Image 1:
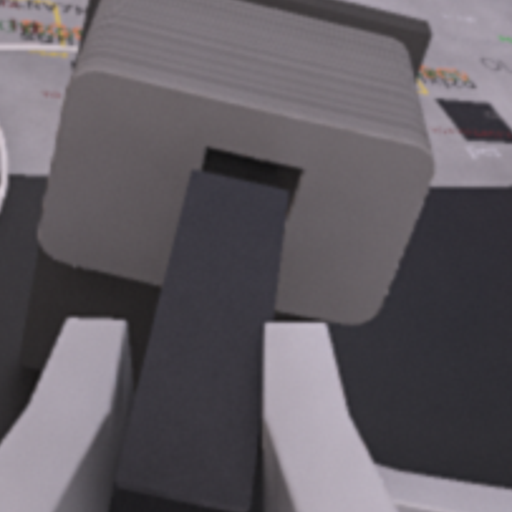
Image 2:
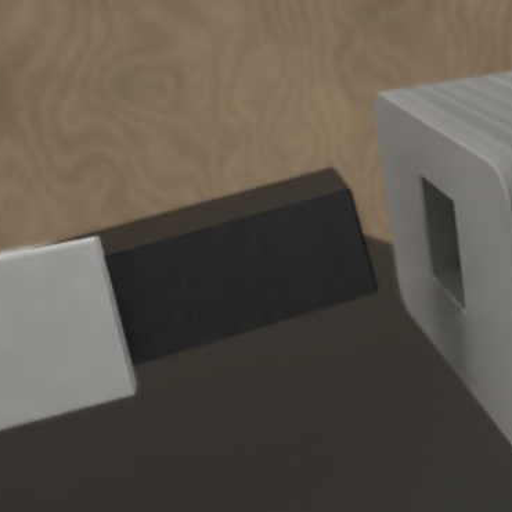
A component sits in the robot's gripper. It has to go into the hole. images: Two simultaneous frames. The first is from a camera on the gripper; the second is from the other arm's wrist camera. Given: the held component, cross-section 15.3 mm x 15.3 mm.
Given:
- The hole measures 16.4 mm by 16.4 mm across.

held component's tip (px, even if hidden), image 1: (231, 215)
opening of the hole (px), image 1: (243, 199)
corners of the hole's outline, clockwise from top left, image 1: (206, 148), (303, 170), (277, 247), (185, 227)
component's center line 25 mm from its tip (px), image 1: (210, 326)
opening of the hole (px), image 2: (441, 242)
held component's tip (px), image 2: (356, 226)
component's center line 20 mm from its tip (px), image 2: (217, 266)
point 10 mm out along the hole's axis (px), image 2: (375, 256)
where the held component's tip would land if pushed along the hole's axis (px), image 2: (433, 211)
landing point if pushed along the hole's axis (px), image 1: (234, 176)
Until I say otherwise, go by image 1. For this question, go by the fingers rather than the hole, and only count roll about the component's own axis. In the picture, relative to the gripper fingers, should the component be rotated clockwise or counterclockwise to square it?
It should be rotated counterclockwise.
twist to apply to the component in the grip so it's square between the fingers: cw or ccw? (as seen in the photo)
ccw
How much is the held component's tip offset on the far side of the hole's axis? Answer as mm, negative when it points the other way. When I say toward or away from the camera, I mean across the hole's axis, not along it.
-4.5
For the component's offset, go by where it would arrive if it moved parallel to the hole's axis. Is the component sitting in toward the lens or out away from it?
in
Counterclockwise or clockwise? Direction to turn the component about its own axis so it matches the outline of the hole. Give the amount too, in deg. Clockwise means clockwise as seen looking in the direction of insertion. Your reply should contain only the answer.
3° clockwise
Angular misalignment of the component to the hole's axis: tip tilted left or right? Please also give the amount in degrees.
4° right
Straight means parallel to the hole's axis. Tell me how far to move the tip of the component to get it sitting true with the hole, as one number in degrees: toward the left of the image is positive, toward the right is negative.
4°
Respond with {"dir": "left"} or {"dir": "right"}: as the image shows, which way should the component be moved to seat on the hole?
{"dir": "right"}
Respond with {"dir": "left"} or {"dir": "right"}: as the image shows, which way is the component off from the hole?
{"dir": "left"}
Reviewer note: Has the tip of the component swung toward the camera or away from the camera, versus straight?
The tip has swung 5° toward the camera.
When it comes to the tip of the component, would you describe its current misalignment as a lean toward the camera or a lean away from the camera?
Toward
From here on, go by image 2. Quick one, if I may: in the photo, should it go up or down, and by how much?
Down, 4.7 mm
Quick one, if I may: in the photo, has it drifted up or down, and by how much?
Up, 4.7 mm
